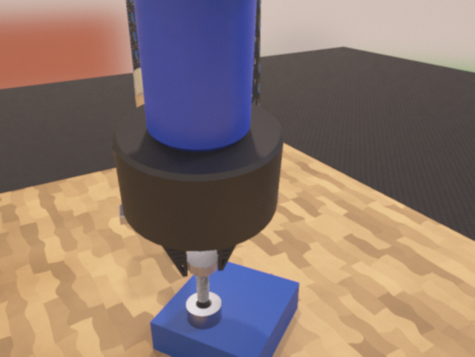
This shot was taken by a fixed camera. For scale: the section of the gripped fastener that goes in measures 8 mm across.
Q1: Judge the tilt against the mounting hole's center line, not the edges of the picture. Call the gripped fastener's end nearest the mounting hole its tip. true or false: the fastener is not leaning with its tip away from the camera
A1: false
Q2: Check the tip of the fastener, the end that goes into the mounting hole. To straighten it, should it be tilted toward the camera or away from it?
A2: Toward the camera
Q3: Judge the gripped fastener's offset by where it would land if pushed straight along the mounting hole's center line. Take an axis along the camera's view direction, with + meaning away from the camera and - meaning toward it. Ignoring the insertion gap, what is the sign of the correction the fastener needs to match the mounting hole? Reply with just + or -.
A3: -
